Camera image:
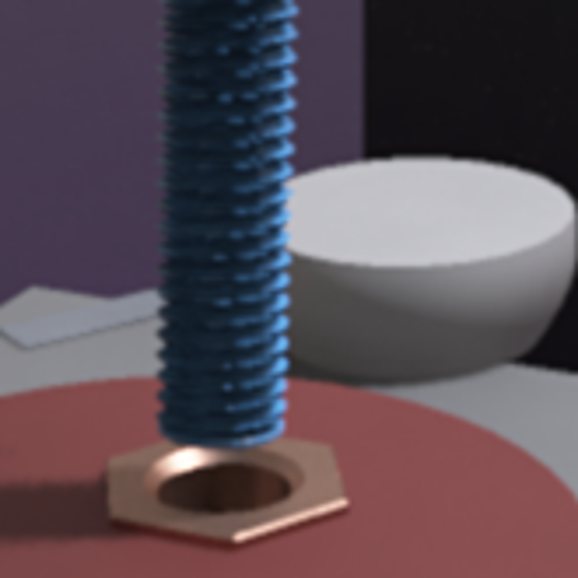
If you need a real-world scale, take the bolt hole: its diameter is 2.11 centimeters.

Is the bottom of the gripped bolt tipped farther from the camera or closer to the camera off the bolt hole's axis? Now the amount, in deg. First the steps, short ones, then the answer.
If it were straight, the gripped bolt would be seen about 66° from end-on
It's seen about 72° from end-on
Its rear end leans 72 - 66 = 6° farther from the camera, so its bottom points closer to the camera
So: 6° closer
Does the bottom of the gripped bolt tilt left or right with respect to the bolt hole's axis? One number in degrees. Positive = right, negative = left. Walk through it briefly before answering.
Bottom at (220, 432)
50 mm back along its center line: (226, 94)
If it were straight, that would be at (212, 104)
The difference has a component of 13.7 px right
At about 7.06 px/mm, that's 13.7 / 7.06 = 1.9 mm
Its rear end leans asin(1.9 / 50) = 2° that way, so its bottom points left
So: -2
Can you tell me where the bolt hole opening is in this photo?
(223, 479)
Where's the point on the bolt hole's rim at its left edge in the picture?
(156, 481)
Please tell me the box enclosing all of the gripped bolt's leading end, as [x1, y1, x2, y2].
[160, 414, 279, 450]
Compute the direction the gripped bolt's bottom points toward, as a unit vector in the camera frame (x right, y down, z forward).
[0.02, 0.89, 0.45]
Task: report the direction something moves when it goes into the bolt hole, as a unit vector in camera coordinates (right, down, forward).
[0.07, 0.84, 0.54]
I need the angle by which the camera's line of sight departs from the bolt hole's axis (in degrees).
65
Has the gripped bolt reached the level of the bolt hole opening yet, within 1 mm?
no
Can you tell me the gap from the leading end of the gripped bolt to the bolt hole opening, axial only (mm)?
9.4
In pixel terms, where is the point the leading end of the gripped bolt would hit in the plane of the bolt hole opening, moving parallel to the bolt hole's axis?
(221, 488)
